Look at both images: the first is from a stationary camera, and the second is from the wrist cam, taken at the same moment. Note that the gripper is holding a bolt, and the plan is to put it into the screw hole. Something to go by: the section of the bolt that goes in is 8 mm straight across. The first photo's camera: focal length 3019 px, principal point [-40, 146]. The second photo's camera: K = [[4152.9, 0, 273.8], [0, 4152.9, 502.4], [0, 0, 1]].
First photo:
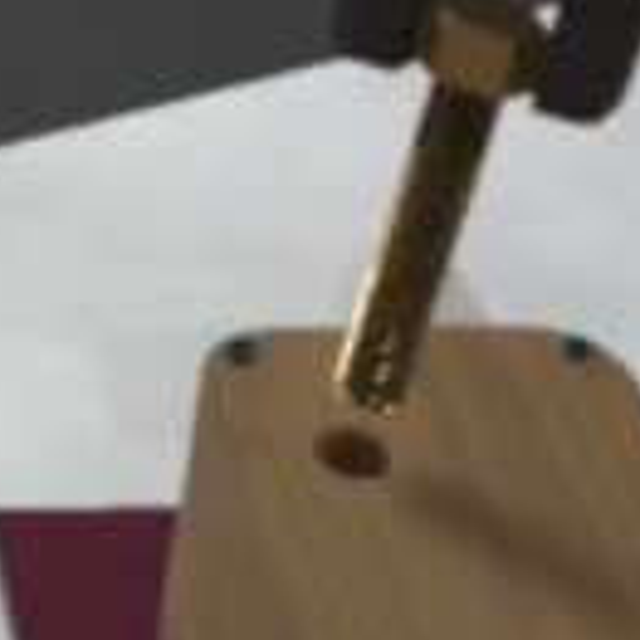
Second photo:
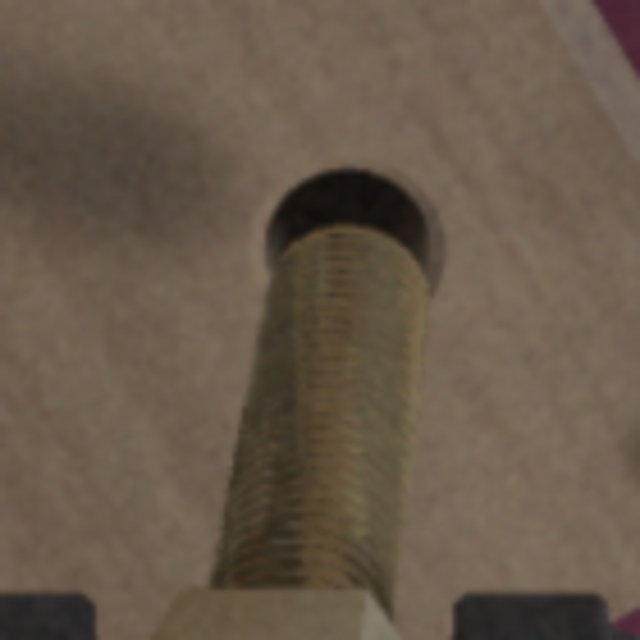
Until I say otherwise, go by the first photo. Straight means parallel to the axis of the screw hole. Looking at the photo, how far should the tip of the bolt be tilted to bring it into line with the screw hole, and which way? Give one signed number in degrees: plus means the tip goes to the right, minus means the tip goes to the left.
6°

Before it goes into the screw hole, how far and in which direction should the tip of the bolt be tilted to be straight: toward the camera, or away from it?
7° away from the camera

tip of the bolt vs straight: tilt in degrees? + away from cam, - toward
-7°

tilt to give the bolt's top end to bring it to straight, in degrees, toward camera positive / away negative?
+7°
